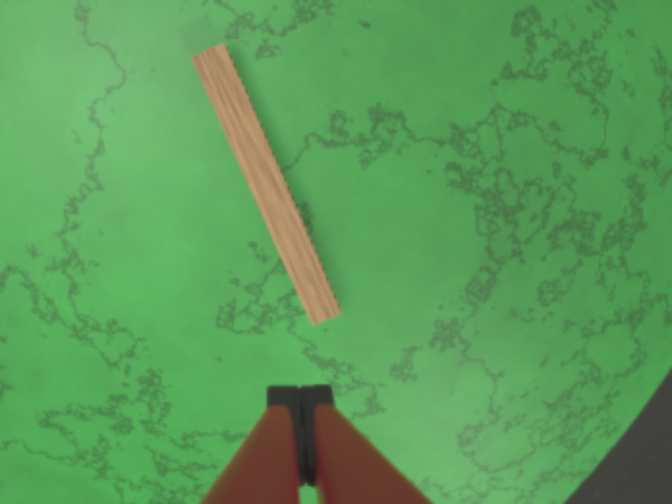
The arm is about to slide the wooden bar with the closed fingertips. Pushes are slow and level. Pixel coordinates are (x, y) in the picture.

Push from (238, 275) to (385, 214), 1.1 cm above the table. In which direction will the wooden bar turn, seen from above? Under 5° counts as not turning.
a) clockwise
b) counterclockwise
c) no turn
b
